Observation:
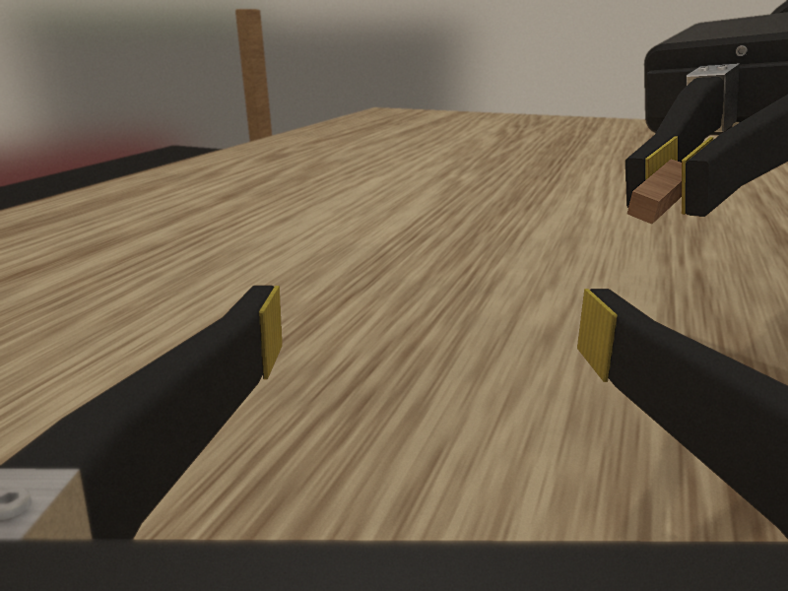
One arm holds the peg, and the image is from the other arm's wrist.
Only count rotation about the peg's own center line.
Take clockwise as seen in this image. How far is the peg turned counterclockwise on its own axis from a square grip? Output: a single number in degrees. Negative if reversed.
-17
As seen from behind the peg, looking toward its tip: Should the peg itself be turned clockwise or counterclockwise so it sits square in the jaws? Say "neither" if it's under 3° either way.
Clockwise
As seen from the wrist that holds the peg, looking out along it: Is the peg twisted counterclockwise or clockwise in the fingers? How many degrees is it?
Counterclockwise, 17°
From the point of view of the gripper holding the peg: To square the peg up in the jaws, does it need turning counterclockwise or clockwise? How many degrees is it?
Clockwise, 17°
